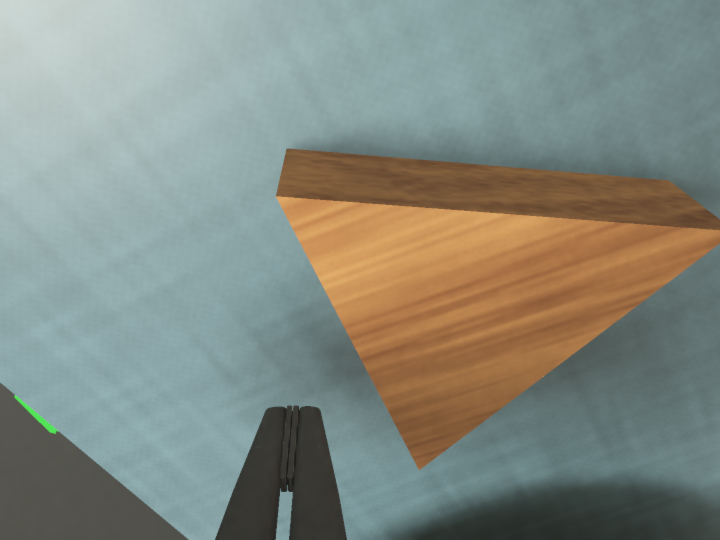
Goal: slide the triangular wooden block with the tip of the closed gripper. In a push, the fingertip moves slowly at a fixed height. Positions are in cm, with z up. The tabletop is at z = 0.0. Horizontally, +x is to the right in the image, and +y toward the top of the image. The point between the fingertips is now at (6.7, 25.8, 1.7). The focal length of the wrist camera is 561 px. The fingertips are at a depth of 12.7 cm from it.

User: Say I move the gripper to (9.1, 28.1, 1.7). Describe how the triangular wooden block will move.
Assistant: It slides along with almost no turn.

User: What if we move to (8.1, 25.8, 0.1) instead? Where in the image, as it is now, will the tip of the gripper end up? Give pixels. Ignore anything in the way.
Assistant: (353, 366)

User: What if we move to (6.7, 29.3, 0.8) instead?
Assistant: (285, 263)

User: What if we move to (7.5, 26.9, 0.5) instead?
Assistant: (327, 341)
